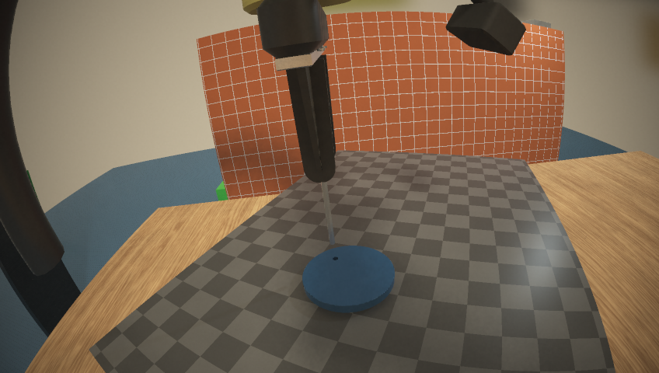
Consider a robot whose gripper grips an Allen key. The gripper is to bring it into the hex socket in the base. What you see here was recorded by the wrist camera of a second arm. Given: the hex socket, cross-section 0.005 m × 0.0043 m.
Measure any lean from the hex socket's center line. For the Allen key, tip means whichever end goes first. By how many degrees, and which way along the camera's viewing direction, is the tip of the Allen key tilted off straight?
7° away from the camera
